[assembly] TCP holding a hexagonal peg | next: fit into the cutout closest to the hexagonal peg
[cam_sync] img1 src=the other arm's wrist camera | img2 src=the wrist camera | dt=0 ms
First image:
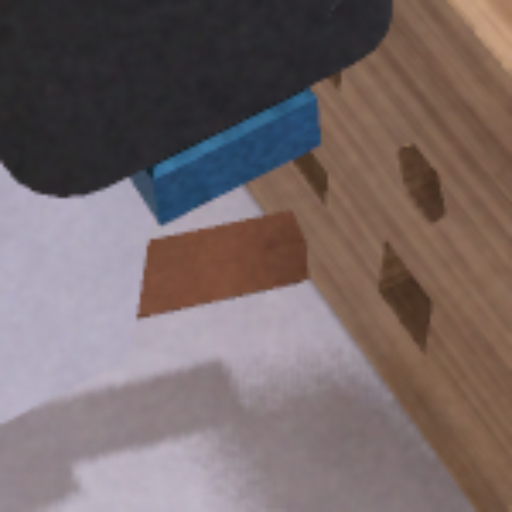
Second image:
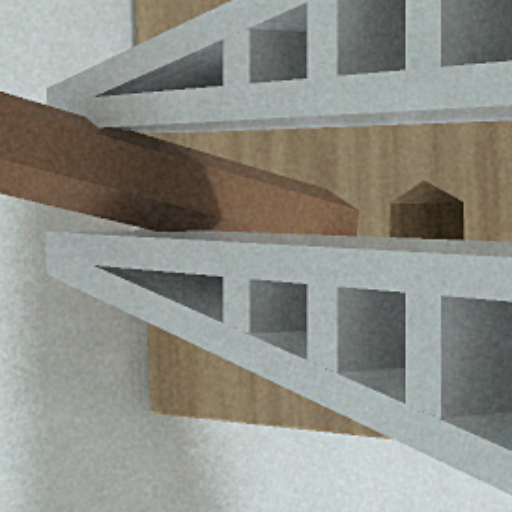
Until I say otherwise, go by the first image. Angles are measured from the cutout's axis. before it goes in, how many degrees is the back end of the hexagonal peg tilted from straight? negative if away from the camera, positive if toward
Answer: -3°
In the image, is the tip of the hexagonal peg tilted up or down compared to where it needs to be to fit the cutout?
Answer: down
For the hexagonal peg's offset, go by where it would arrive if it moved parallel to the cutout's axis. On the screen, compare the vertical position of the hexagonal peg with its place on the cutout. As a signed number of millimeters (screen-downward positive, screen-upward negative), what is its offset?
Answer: +1 mm
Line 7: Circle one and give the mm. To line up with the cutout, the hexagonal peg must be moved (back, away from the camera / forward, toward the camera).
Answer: Forward, toward the camera, 2 mm
